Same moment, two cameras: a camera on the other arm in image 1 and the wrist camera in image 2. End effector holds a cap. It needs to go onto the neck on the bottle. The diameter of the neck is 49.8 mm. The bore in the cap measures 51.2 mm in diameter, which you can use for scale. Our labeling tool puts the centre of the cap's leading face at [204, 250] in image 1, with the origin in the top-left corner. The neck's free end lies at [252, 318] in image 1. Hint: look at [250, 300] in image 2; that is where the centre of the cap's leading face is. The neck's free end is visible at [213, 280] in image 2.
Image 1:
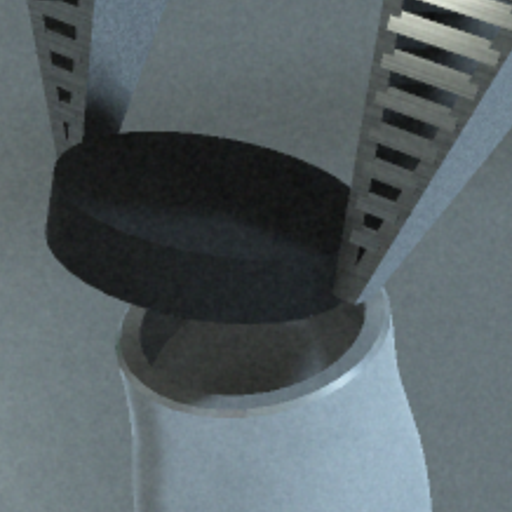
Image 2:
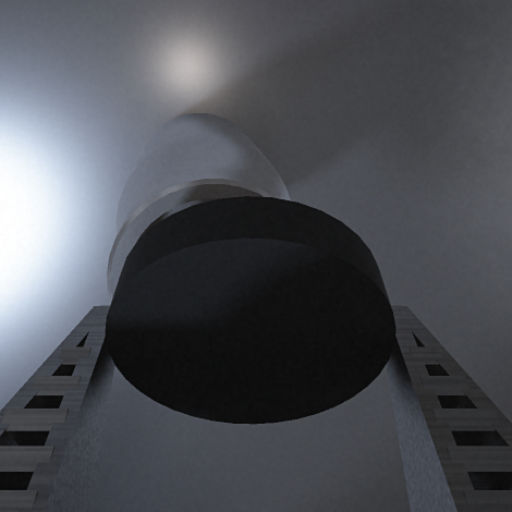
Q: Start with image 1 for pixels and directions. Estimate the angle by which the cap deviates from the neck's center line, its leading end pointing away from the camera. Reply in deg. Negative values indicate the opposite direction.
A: -10

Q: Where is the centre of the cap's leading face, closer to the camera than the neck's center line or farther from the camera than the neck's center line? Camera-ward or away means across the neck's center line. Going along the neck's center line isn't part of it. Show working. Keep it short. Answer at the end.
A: Image 1: leading end at [204, 250], neck at [252, 318]
Image 2: leading end at [250, 300], neck at [213, 280]
Let g be the gap along the axis, d the offset away from image 1's camera, and s the offset to the right in image 1
s ≈ -6.4 mm
In image 1 it looks 13.2 mm out along the axis: 0.79 g + 0.62 d + 0.01 s = 13.2
In image 2 it looks 7.4 mm across the axis (right is positive): 0.62 d - 0.79 s = 7.4
Solving: g = 13.8 mm, d = 3.8 mm
So: Farther

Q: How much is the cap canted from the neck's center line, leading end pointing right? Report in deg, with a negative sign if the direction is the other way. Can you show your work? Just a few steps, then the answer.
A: Leading end at [204, 250]
10 mm back along its center line: [213, 198]
If it were straight, that would be at [195, 204]
The difference has a component of 18.6 px right
At about 5.82 px/mm, that's 18.6 / 5.82 = 3.2 mm
Its back end leans asin(3.2 / 10) = 19° that way, so its leading end points left
So: -19

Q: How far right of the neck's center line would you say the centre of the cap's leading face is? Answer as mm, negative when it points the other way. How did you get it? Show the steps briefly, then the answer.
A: Leading end at [204, 250], neck at [252, 318]
Gap along the axis ≈ 13.9 mm
Pushed straight on, it lands at [215, 311]
Its miss has a component of 35.5 px left
Scale that way ≈ 5.57 px/mm
Offset = 35.5 / 5.57 = 6.4 mm
So: -6.4
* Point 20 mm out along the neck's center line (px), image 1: [237, 228]
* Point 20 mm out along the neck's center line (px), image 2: [218, 324]
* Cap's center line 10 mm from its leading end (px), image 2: [250, 339]
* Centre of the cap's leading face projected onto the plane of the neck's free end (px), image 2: [243, 272]

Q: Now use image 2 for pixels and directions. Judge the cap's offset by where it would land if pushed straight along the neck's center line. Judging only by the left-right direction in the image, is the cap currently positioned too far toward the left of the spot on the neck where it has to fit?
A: No

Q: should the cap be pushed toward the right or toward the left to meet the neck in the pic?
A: toward the left

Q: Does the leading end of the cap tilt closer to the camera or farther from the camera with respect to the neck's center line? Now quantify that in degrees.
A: Closer, 19°

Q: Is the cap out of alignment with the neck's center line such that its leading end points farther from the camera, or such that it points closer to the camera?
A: Closer
